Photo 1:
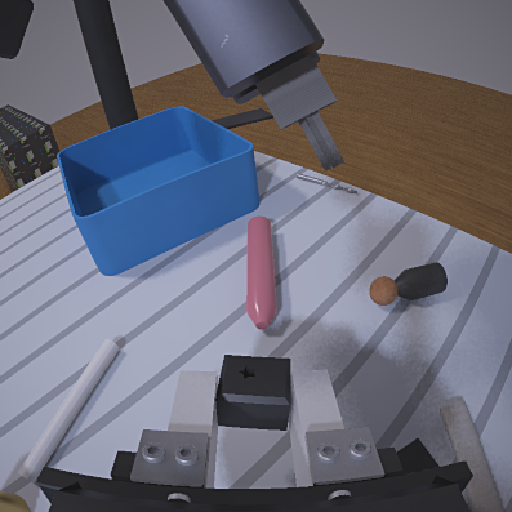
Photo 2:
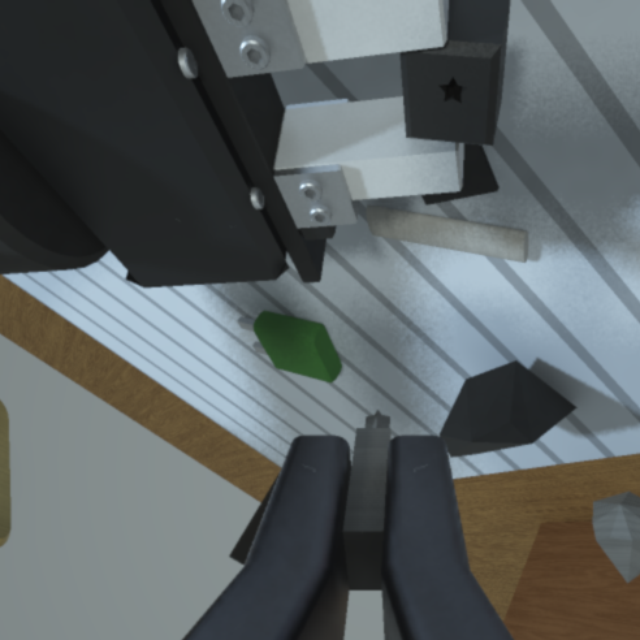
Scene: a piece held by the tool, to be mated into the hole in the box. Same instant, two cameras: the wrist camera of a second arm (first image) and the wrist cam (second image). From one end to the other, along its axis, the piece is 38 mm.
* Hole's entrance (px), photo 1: [248, 372]
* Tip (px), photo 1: [335, 166]
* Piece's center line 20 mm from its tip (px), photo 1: [290, 83]
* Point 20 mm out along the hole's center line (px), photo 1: [247, 325]
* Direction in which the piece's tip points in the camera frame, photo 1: [0.48, 0.86, 0.18]
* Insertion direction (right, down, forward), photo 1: [0.01, 0.89, 0.46]
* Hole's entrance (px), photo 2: [453, 91]
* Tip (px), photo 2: [378, 419]
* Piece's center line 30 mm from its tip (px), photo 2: [369, 524]
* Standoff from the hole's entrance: 68 mm
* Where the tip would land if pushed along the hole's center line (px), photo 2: [437, 167]
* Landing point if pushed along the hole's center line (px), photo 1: [309, 383]
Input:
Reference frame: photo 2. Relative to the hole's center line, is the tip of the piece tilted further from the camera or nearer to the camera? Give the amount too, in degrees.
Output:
Further, 31.6°
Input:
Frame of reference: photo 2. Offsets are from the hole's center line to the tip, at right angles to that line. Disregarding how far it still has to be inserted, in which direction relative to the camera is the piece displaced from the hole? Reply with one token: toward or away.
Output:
away
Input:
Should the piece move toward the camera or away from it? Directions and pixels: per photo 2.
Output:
toward
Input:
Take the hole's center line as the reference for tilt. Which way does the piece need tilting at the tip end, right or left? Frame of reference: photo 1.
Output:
Left
